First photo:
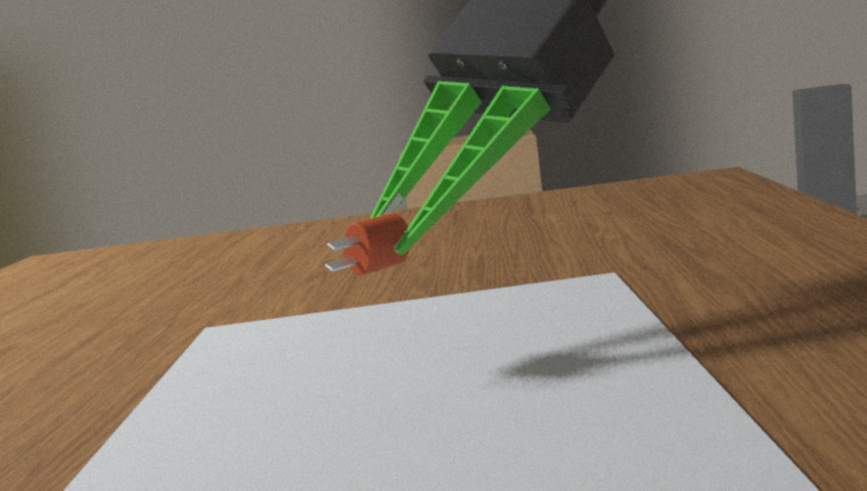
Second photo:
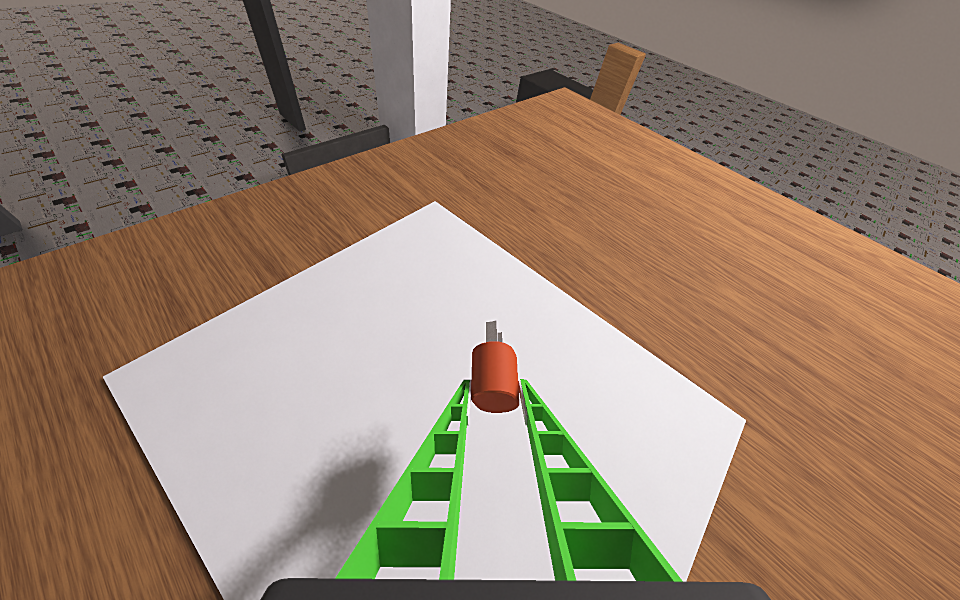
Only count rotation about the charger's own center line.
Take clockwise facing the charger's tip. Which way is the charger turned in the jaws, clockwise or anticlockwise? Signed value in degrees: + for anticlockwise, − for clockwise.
-16
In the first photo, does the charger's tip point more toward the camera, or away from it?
Toward
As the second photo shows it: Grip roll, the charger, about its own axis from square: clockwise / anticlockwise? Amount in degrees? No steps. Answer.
Anticlockwise, 16 deg
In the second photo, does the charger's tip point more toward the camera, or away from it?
Away
